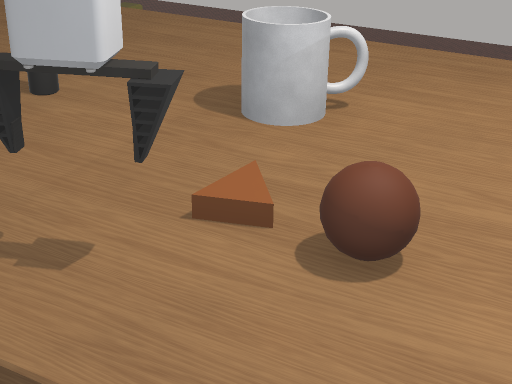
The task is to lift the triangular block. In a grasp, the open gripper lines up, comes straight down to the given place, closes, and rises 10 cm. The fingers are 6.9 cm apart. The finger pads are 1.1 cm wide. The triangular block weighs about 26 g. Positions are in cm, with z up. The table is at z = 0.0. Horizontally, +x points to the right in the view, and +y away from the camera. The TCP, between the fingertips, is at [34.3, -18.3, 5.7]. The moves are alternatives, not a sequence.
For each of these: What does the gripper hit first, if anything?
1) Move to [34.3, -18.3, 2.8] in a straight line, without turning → Nothing
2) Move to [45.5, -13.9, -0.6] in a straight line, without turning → The triangular block
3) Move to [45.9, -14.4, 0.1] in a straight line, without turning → The triangular block
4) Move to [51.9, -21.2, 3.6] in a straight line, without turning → The ball
